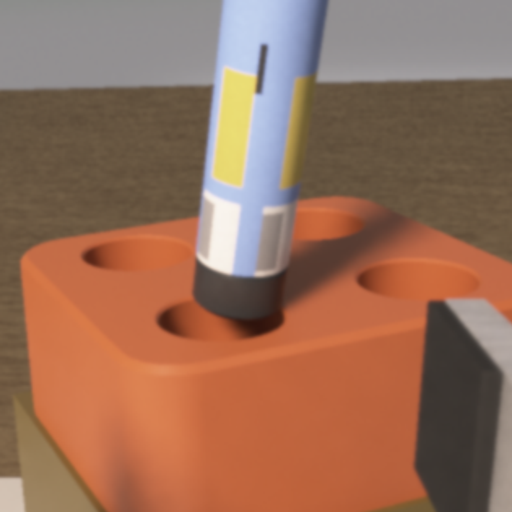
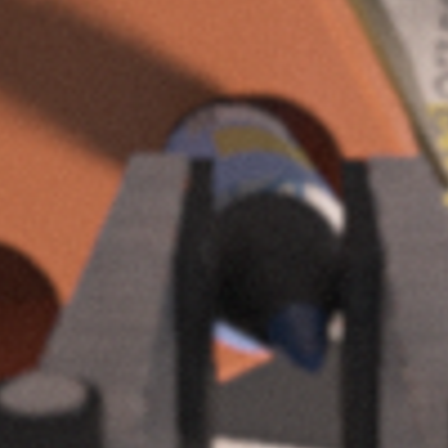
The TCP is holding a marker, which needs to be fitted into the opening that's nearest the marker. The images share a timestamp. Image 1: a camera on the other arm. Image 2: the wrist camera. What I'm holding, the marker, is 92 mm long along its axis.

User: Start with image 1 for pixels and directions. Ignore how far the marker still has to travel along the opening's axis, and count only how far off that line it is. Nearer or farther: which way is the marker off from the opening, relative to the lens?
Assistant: Farther
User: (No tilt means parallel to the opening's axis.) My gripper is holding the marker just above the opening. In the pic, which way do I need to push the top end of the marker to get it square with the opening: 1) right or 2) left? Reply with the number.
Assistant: 2
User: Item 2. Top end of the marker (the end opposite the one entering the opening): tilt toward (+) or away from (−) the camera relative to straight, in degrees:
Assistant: 6°
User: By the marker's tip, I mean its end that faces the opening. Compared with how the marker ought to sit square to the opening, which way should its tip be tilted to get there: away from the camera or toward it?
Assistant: Toward it
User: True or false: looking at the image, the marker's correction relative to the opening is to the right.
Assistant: False
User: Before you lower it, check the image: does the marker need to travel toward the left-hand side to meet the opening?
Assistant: Yes
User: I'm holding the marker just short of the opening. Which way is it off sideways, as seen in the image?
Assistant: Right.
